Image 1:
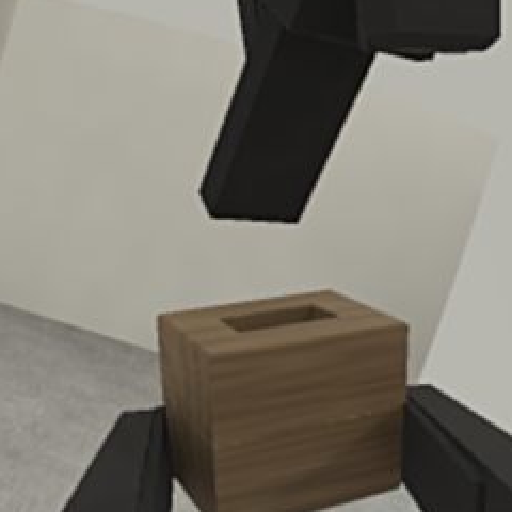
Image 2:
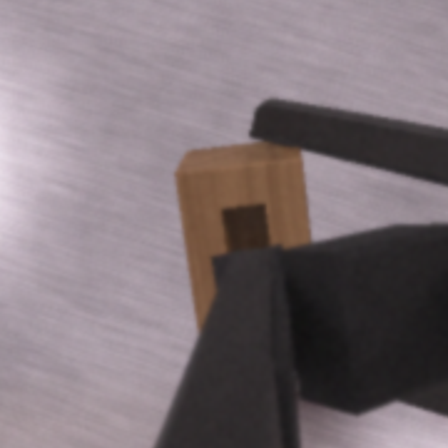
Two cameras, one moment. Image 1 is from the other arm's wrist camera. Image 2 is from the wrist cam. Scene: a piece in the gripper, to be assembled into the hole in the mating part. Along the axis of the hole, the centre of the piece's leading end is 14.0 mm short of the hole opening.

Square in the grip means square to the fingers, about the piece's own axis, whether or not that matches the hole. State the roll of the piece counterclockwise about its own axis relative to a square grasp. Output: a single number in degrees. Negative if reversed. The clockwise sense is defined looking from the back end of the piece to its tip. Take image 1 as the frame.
+3.1
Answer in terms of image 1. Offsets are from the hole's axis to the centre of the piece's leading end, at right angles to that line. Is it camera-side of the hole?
No.
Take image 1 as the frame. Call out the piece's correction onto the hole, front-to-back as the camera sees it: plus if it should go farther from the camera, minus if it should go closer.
-1.1 mm
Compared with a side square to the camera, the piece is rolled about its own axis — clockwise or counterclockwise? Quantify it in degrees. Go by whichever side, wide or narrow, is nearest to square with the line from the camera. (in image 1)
counterclockwise, 31.6°
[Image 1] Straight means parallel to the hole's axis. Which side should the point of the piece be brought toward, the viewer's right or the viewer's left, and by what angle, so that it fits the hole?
The viewer's right, 20.9°
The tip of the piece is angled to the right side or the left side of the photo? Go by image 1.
It is angled to the left side.
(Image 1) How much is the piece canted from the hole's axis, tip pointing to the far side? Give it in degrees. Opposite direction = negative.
+26.7
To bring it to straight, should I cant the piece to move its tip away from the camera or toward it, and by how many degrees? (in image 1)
Tip toward the camera, 26.7°
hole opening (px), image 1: (278, 317)
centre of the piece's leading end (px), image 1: (248, 209)
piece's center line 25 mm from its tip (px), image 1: (319, 35)
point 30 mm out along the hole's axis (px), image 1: (270, 82)
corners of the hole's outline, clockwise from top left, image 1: (218, 318), (313, 304), (339, 316), (239, 332)
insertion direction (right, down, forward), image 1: [0.05, 0.93, 0.36]
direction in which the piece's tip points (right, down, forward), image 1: [-0.28, 0.63, 0.72]
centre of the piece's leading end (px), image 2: (232, 294)
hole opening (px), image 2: (248, 249)
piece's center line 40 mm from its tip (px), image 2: (415, 317)
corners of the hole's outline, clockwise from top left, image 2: (221, 209), (265, 204), (275, 288), (232, 293)
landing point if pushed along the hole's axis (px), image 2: (235, 267)
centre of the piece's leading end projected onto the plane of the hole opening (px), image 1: (252, 315)
